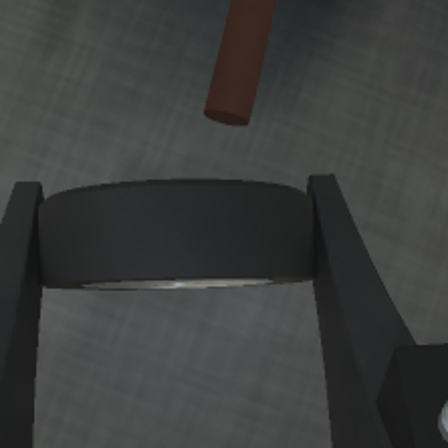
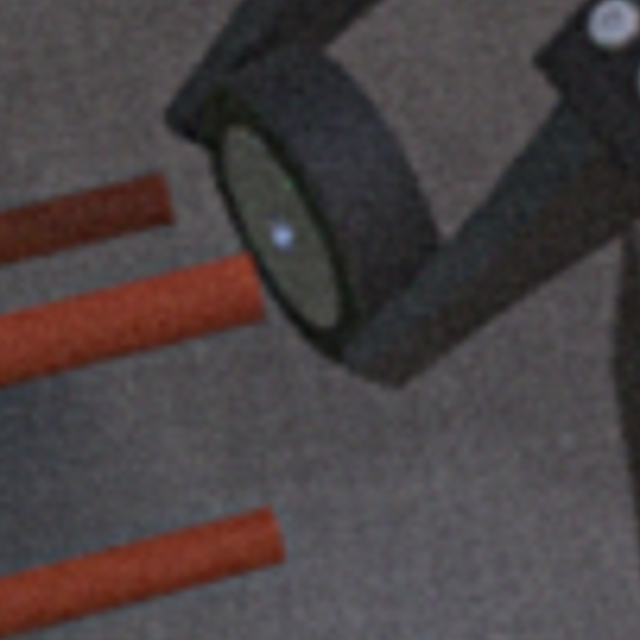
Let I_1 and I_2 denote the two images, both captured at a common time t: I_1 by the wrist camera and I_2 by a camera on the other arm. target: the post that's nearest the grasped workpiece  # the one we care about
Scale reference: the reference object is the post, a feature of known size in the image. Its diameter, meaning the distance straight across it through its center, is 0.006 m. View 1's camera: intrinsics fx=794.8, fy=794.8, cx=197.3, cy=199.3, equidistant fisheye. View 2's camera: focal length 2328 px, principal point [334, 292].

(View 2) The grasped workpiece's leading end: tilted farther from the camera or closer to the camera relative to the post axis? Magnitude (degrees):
9.5° closer

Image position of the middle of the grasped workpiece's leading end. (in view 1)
[175, 201]

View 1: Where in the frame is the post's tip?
[226, 118]

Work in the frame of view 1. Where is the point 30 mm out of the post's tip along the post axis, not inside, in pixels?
[170, 352]

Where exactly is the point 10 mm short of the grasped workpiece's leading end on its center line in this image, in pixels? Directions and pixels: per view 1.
[177, 278]

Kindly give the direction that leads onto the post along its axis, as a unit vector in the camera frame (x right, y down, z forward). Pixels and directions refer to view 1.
[0.23, -0.96, 0.16]

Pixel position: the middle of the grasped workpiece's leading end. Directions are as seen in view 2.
[279, 229]

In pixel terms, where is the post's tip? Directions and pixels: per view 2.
[169, 197]

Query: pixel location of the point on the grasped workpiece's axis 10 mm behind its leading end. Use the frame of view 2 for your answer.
[356, 190]

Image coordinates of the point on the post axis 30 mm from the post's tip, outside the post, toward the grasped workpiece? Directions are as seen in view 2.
[433, 132]

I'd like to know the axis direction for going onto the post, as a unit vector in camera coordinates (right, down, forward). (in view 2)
[-0.96, 0.25, -0.14]

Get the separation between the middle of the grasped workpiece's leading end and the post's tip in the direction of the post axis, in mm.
11

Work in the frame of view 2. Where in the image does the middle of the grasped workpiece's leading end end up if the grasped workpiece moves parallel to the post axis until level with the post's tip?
[181, 253]

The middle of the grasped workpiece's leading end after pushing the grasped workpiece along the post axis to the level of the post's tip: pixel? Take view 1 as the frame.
[195, 121]

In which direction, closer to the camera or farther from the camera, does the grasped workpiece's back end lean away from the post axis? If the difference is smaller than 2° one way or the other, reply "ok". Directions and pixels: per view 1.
ok

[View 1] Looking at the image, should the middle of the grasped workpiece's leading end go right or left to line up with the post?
Right

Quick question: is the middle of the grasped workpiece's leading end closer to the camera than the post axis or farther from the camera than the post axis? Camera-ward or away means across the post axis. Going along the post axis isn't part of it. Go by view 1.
Farther

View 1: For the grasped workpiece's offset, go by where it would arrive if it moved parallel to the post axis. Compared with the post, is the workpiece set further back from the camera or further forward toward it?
Further back

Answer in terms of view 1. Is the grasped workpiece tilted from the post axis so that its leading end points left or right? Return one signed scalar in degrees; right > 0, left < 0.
-15.1
